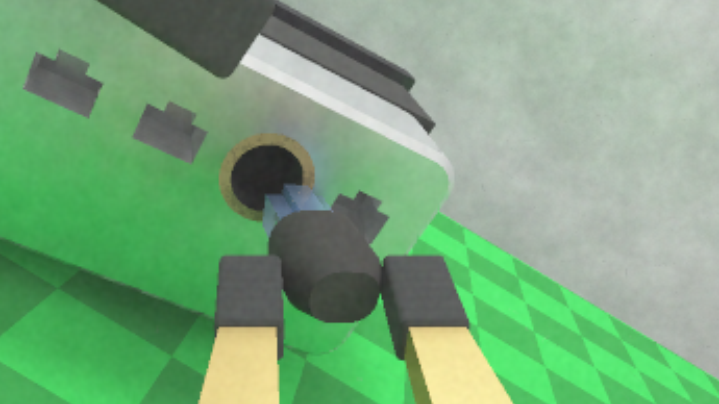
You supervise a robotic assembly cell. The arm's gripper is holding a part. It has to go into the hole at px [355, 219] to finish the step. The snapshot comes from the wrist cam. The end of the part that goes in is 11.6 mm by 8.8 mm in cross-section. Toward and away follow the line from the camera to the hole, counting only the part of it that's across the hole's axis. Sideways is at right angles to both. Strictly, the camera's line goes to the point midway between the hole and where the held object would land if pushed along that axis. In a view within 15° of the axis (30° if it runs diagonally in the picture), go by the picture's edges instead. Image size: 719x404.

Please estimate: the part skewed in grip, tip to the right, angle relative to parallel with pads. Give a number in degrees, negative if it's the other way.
-11.3
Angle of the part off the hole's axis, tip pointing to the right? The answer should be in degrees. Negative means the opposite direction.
-7.1
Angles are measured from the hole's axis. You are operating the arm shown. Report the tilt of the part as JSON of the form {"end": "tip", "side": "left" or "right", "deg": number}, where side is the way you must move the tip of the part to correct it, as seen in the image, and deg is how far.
{"end": "tip", "side": "right", "deg": 7.1}
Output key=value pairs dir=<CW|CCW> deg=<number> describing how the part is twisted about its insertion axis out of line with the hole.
dir=CCW deg=20.7
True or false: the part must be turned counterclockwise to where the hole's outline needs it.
False
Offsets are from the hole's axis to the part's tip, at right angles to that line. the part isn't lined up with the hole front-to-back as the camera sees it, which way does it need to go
back, away from the camera
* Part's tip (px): (291, 210)
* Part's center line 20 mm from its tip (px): (319, 255)
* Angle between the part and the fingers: 12.4°
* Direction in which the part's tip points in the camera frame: [-0.20, -0.47, 0.86]
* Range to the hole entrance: 14.6 cm
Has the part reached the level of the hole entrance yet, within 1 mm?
Yes
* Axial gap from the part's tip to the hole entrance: 0.9 mm
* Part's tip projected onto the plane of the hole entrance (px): (291, 208)
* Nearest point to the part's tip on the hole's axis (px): (356, 221)
